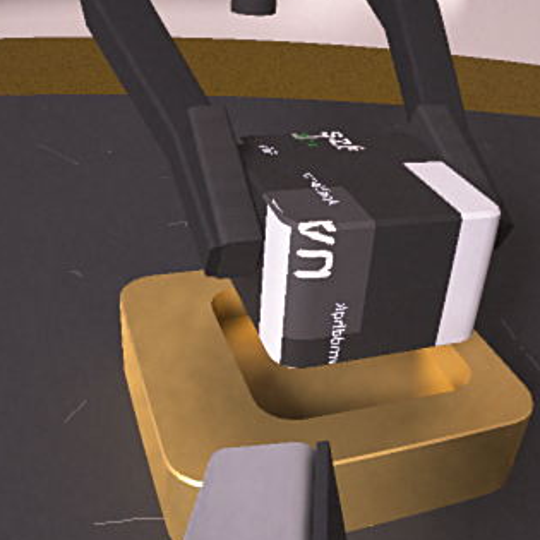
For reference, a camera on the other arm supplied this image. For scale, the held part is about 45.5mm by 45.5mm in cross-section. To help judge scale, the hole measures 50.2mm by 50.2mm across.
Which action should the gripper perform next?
It's lined up and straight, so push it straight in.
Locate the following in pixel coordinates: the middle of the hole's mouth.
(336, 335)
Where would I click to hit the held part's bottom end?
(342, 297)
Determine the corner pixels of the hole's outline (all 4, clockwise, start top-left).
(204, 291), (387, 270), (484, 384), (265, 426)
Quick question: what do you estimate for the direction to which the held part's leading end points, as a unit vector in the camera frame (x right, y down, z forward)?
[-0.10, 0.85, 0.52]
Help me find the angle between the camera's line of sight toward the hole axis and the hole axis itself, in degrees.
55
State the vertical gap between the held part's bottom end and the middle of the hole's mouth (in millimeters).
10.8
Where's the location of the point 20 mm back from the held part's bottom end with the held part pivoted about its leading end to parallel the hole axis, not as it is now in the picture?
(353, 216)
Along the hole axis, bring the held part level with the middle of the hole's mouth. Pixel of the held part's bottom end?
(337, 336)
